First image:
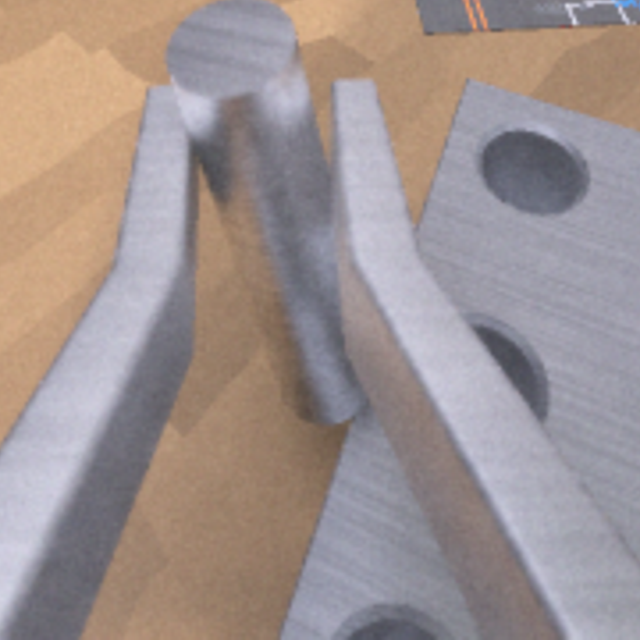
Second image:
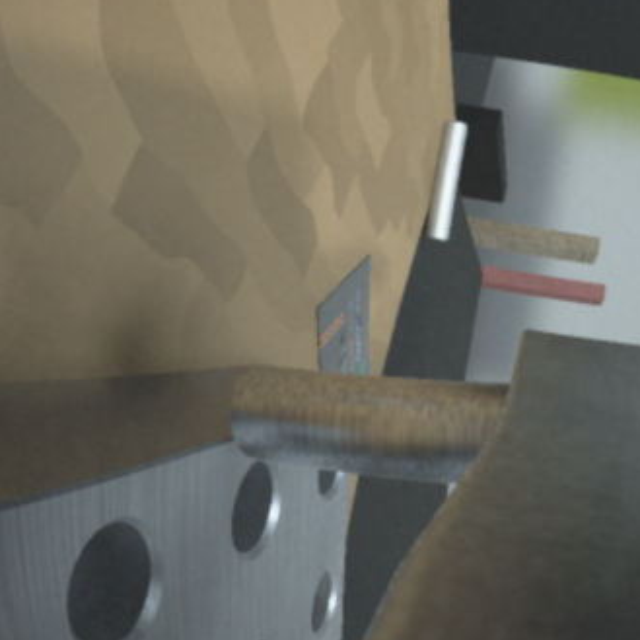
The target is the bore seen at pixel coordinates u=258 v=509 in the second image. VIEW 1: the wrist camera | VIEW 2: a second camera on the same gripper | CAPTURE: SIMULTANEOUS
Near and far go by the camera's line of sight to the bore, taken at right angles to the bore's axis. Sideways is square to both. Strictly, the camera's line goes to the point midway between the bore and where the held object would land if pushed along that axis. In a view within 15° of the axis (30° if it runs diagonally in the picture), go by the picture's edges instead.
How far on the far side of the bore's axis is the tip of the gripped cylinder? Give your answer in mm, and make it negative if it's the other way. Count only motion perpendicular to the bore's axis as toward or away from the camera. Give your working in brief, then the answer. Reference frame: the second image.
The second image: tip at (255, 410), bore at (258, 509)
The first image: tip at (325, 370), bore at (479, 378)
Let g be the gap along the axis, d the offset away from the second image's camera, and s the offset downward in the second image
s ≈ -16.5 mm
In the second image it looks -4.5 mm out along the axis: 0.92 g + 0.4 d + 0.03 s = -4.5
In the first image it looks -6.2 mm out along the axis: 0.48 g + 0.8 d - 0.36 s = -6.2
Solving: g = 3.0 mm, d = -17.0 mm
Answer: -17.0
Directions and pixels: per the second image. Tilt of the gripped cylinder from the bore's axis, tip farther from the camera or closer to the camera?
Farther
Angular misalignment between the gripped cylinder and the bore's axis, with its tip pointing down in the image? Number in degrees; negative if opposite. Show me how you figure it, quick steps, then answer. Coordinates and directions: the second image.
Tip at (255, 410)
30 mm back along its center line: (433, 431)
If it were straight, that would be at (435, 457)
The difference has a component of 23.0 px up in the image
At about 6.56 px/mm, that's 23.0 / 6.56 = 3.5 mm
Its tail end leans asin(3.5 / 30) = 7° that way, so its tip points down in the image
Answer: 7
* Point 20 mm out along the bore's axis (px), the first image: (493, 303)
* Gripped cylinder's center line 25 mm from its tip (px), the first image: (297, 274)
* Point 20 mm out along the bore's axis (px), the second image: (360, 540)
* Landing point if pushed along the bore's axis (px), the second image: (240, 405)
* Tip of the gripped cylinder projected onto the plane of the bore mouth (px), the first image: (325, 381)
